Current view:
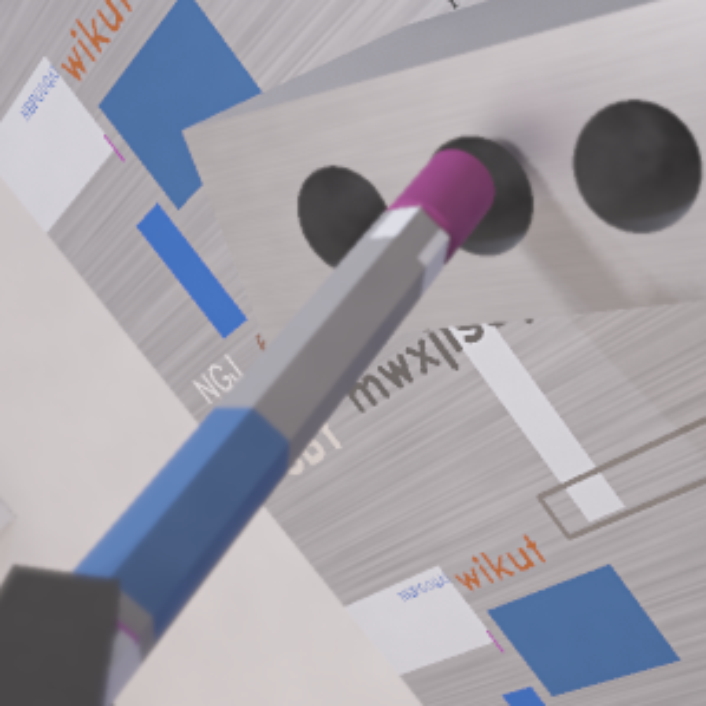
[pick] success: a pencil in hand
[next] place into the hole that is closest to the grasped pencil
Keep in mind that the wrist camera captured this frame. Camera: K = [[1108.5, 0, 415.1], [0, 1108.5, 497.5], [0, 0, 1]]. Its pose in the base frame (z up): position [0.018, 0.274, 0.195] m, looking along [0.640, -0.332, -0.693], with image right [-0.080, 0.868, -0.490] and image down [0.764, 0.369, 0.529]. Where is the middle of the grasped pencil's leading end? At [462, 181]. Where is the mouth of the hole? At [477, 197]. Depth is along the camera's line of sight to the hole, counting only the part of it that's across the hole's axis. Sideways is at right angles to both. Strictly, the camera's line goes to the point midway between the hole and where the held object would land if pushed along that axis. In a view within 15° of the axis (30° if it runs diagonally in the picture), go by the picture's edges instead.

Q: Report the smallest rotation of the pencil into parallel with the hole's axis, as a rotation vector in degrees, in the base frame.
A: [4, -9, 0]

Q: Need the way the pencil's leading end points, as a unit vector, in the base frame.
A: [-0.15, -0.08, -0.98]

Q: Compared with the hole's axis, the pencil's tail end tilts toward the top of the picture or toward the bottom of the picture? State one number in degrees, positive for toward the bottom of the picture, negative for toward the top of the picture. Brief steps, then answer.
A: Leading end at [462, 181]
50 mm back along its center line: [258, 432]
If it were straight, that would be at [218, 356]
The difference has a component of 85.2 px toward the bottom of the picture
At about 10.52 px/mm, that's 85.2 / 10.52 = 8.1 mm
Its tail end leans asin(8.1 / 50) = 9° that way, so its leading end points toward the top of the picture
Answer: 9

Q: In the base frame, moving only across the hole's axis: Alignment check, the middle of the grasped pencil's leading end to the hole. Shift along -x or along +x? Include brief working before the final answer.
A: Move toward the bottom of the picture ≈ 2.8 mm, along [0.68, 0.73, 0.00]
Move to the far side ≈ 4.0 mm, along [0.73, -0.68, 0.00]
x: 2.8 × 0.68 + 4.0 × 0.73 = 4.8 mm
Answer: +x

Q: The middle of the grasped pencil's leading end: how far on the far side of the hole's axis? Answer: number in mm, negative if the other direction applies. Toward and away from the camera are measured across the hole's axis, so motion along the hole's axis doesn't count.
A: -4.0

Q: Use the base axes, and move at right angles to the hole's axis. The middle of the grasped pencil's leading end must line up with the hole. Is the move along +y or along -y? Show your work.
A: Move toward the bottom of the picture ≈ 2.8 mm, along [0.68, 0.73, 0.00]
Move to the far side ≈ 4.0 mm, along [0.73, -0.68, 0.00]
y: 2.8 × 0.73 + 4.0 × -0.68 = -0.7 mm
Answer: -y

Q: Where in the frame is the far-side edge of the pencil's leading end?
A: [443, 195]

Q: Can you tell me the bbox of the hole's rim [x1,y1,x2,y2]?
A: [423, 135, 533, 256]

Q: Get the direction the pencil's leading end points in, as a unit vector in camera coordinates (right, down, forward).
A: [0.43, -0.67, 0.61]

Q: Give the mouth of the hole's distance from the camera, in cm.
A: 15.3 cm

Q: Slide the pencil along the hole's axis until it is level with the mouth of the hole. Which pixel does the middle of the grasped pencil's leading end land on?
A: [485, 164]
